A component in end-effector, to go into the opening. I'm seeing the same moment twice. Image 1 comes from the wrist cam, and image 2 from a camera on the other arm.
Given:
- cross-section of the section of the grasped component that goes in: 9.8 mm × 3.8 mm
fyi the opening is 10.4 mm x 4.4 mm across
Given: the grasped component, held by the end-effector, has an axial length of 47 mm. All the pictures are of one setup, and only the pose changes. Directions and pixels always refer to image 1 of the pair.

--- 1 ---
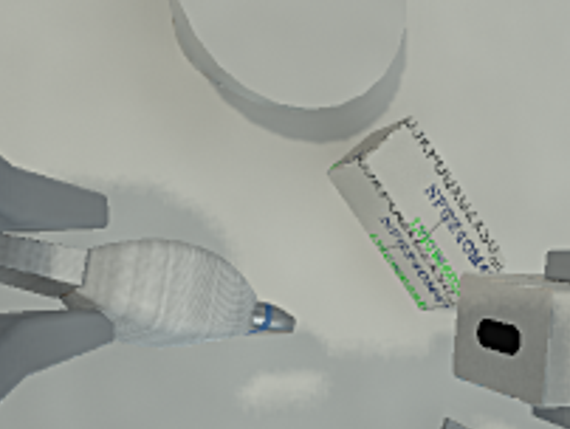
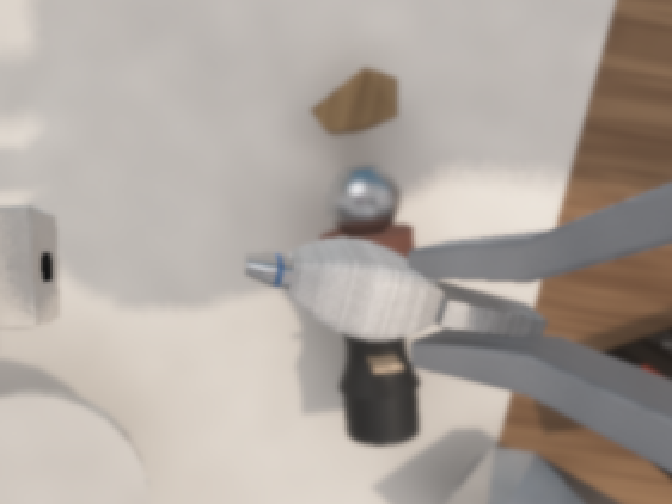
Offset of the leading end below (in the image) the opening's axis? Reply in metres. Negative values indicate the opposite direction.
-0.002
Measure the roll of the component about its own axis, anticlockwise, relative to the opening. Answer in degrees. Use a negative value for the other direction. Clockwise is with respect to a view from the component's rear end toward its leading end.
+15
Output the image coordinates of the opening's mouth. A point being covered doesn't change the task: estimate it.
[498, 336]
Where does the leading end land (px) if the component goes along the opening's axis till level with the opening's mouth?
[460, 323]
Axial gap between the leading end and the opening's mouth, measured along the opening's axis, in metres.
0.030 m

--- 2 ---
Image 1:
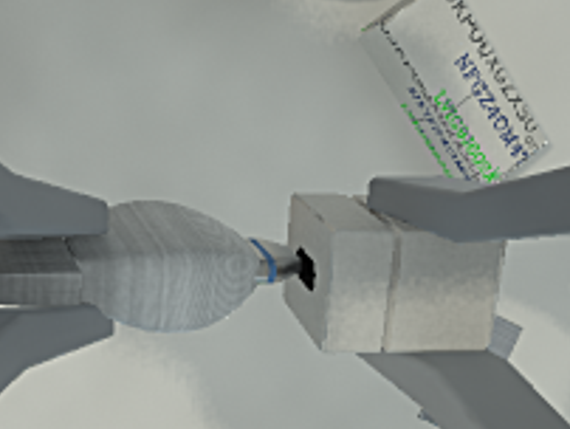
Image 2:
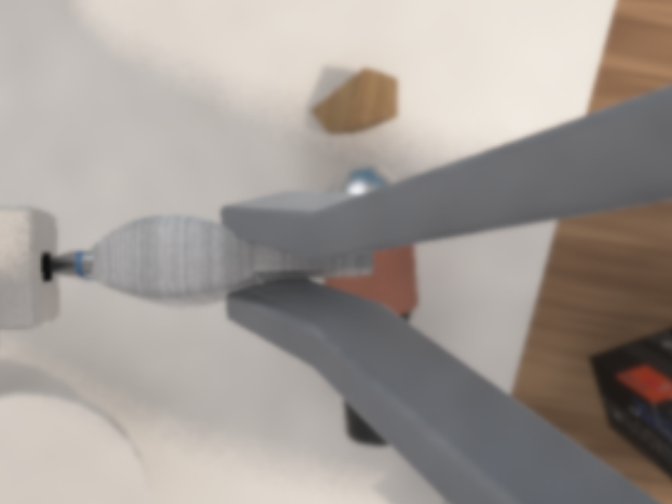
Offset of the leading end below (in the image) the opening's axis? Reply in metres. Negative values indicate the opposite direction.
-0.001
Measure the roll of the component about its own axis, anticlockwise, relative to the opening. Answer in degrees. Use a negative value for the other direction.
-8
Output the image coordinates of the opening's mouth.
[305, 268]
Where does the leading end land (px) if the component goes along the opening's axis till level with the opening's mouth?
[296, 259]
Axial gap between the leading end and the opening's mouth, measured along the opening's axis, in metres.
0.001 m
